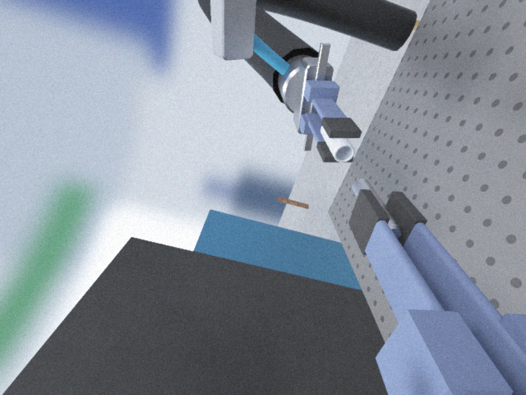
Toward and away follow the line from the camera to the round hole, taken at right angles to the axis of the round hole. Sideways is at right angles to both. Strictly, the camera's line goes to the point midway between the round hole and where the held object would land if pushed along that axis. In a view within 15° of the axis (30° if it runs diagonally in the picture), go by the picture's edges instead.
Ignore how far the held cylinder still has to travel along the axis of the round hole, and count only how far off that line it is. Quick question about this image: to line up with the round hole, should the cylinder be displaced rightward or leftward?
It should be displaced rightward.
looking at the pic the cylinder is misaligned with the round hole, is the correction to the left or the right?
to the right
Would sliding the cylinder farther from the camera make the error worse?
Yes
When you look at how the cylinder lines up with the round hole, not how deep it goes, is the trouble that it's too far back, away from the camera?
Yes
